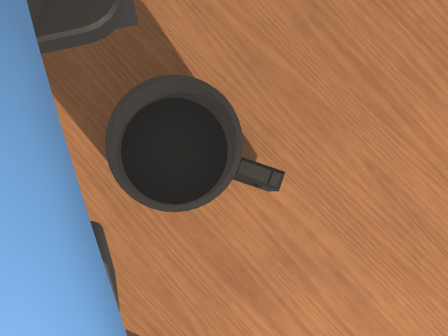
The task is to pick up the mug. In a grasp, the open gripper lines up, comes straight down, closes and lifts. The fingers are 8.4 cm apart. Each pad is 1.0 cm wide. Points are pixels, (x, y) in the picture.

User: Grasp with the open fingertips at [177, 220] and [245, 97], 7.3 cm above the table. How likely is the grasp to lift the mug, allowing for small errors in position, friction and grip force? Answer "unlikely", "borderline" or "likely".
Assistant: borderline
